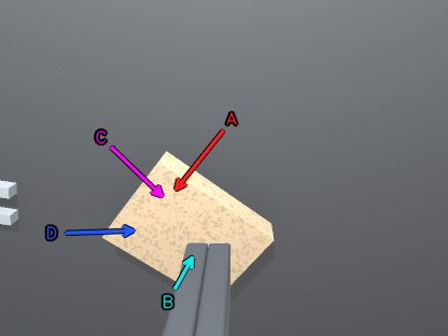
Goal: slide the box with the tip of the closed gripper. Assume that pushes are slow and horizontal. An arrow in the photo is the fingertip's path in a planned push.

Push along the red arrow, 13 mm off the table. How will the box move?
It slides, and turns counterclockwise by about 15° (seen from above).
